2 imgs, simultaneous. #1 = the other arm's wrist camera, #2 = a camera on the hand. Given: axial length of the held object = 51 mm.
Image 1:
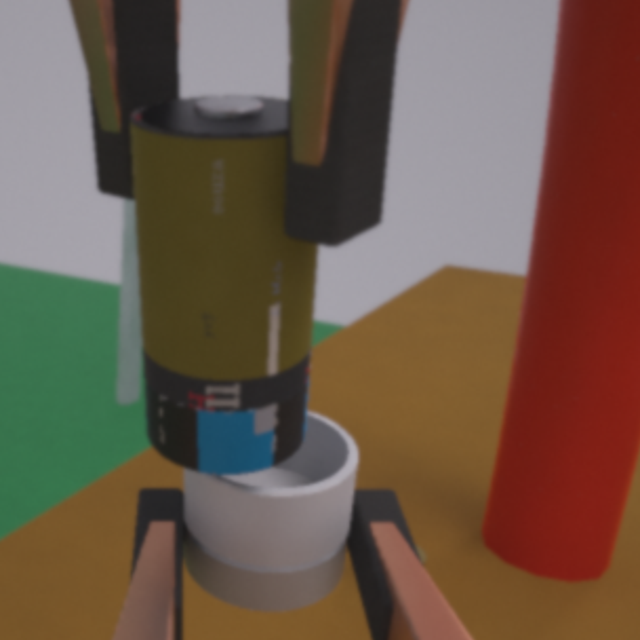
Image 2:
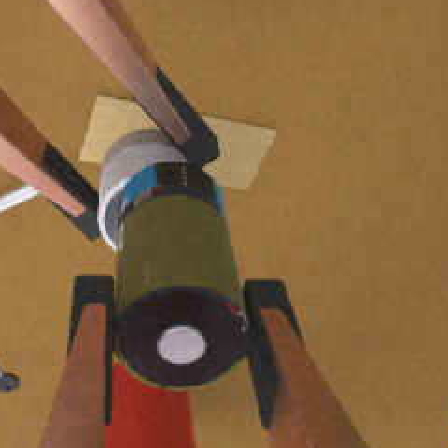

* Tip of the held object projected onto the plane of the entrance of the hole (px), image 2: (169, 194)
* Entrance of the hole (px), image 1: (270, 444)
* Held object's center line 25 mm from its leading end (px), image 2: (175, 264)
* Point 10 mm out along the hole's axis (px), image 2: (155, 243)
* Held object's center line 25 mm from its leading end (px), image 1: (226, 287)
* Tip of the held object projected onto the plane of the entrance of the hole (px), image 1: (224, 455)
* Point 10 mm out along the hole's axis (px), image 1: (274, 392)
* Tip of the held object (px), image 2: (170, 206)
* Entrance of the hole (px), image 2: (153, 220)
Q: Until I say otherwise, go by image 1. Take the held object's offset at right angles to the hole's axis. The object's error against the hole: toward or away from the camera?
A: Toward
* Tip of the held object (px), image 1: (225, 428)
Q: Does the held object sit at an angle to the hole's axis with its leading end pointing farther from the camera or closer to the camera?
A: Farther
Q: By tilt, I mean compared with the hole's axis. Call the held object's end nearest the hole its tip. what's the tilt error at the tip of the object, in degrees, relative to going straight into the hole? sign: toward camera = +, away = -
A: -4°
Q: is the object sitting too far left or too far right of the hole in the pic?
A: too far left
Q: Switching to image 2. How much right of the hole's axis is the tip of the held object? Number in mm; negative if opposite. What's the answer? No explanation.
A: 5
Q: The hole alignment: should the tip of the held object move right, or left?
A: Left
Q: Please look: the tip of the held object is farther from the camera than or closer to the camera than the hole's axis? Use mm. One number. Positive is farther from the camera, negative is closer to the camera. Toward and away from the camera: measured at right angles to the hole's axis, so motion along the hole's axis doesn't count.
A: -8
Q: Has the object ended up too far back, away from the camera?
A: No
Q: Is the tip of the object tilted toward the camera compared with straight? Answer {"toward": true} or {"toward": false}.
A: {"toward": false}
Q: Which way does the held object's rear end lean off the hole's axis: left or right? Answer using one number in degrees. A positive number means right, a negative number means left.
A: -1
